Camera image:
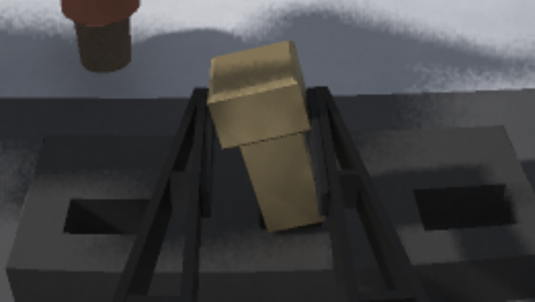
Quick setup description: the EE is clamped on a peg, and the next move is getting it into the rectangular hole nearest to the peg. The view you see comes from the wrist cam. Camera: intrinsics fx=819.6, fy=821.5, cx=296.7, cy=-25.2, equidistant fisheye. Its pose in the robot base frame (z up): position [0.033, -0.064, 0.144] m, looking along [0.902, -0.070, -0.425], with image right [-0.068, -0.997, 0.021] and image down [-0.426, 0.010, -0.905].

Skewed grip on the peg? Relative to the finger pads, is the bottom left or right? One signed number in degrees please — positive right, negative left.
14

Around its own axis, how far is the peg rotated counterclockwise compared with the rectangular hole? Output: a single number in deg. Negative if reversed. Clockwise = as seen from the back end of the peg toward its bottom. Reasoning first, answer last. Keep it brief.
Across its bottom, its midline runs from [272, 223] to [320, 213]
Matched to the rectangular hole, that would run from [272, 224] to [320, 213]
So it's rolled about 1° clockwise
Answer: -1

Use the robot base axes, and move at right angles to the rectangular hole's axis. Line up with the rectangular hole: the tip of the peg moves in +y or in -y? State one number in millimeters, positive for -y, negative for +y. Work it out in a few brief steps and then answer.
Move right ≈ -1.5 mm, along [-0.08, -1.00, 0.00]
Move away from the camera ≈ 3.0 mm, along [1.00, -0.08, 0.00]
y: -1.5 × -1.0 + 3.0 × -0.08 = 1.3 mm
Answer: -1.3

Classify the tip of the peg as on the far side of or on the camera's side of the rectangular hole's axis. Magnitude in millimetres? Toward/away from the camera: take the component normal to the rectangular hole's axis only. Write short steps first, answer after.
Bottom at [296, 219], rectangular hole at [289, 215]
Gap along the axis ≈ 1.6 mm
Pushed straight in, it lands at [296, 224]
Its miss has a component of 9.0 px towards the camera
Scale that way ≈ 2.98 px/mm
Offset = 9.0 / 2.98 = 3.0 mm
Answer: Camera's side, 3.0 mm

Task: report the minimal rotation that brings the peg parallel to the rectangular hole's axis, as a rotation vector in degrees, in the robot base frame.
[14, -4, 0]

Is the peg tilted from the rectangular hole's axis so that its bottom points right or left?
Right

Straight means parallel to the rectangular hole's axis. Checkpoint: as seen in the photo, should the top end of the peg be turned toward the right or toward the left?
right

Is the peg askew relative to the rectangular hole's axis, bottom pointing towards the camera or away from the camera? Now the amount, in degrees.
Towards, 2°

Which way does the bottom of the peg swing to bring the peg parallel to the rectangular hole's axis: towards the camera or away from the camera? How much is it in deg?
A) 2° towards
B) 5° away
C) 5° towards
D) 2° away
D

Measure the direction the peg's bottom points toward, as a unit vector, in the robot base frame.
[-0.06, -0.24, -0.97]
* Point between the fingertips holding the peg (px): [261, 98]
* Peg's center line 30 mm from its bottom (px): [263, 107]
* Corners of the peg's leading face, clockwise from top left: [272, 216], [319, 206], [321, 222], [273, 232]
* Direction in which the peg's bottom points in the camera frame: [0.23, 0.90, 0.37]
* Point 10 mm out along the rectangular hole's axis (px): [290, 181]
